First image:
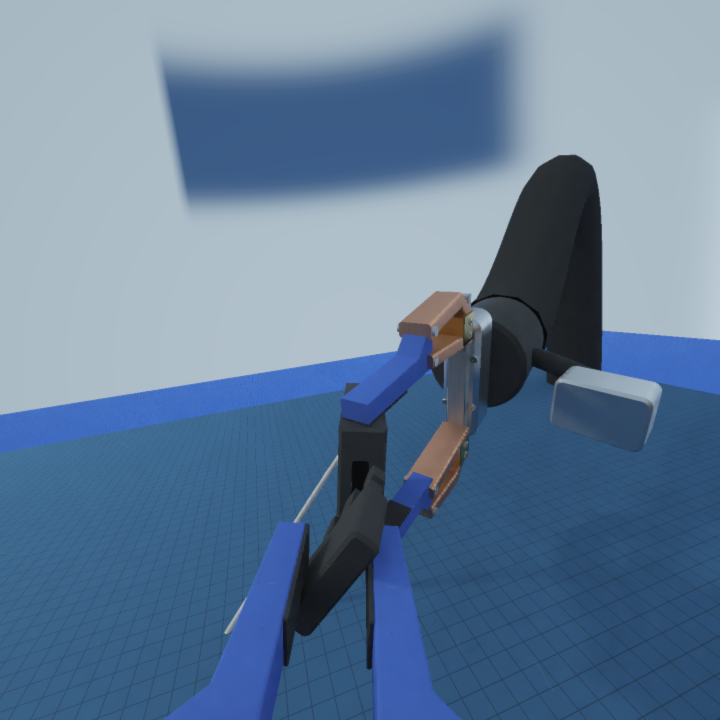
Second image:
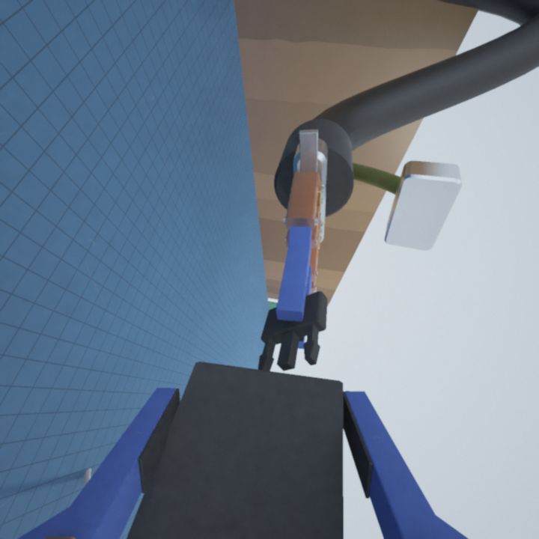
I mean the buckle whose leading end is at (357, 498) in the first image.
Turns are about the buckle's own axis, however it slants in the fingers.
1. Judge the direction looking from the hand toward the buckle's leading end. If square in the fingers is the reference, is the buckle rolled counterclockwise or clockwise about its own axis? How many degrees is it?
Clockwise, 31°

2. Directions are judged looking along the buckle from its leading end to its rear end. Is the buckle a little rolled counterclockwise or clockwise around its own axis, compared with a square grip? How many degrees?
Counterclockwise, 31°

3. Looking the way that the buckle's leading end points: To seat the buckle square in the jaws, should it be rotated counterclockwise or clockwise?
Counterclockwise

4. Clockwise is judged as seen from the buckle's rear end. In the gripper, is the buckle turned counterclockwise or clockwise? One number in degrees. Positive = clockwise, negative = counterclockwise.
31
